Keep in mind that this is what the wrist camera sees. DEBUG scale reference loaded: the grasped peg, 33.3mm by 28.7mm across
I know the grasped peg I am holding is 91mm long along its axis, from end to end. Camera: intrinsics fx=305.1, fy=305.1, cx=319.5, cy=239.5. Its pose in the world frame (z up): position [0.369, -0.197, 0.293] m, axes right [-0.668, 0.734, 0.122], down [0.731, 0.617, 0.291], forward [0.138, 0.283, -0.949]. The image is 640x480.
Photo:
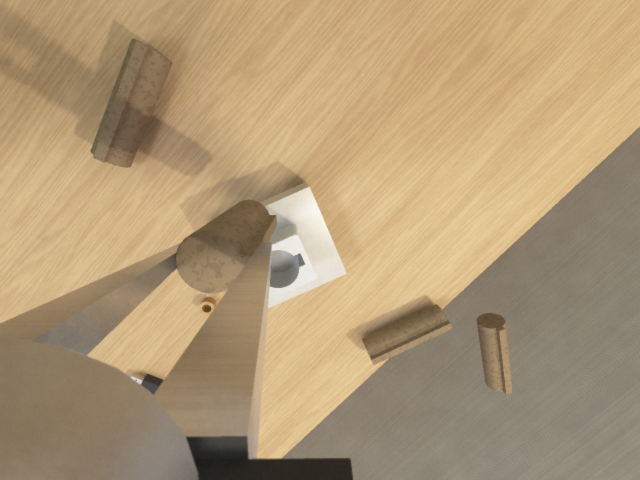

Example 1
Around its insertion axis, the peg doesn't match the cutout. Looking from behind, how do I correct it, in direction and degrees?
Counter-clockwise by 23.8°

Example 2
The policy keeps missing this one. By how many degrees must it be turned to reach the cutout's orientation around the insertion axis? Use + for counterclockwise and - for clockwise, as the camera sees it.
23.8°

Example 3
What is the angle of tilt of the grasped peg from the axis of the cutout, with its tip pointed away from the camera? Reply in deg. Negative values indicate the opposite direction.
0.0

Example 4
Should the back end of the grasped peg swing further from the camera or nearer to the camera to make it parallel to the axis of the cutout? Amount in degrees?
0.0 degrees

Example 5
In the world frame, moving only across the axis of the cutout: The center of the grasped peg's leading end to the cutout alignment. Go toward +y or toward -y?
+y

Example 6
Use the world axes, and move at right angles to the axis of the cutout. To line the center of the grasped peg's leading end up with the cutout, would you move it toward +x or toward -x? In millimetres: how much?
+x, 17.5 mm

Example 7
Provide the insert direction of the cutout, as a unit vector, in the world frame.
[0.00, 0.00, -1.00]

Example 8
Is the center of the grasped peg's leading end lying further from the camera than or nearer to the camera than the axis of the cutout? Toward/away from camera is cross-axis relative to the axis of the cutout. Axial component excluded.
Nearer

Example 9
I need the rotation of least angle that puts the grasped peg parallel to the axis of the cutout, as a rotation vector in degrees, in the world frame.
[-5, -3, 0]

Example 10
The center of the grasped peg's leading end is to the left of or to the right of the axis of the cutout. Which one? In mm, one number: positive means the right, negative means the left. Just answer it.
-26.2

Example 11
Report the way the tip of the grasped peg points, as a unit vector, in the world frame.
[-0.05, 0.09, -0.99]
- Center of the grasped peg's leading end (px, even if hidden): [250, 219]
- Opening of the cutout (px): [278, 269]
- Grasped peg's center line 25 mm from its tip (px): [242, 227]
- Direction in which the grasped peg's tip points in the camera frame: [-0.02, -0.27, 0.96]
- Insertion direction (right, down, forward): [-0.12, -0.29, 0.95]
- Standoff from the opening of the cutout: 2.4 mm
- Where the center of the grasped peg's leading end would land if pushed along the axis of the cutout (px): [250, 218]
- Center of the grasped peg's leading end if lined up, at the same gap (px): [278, 270]
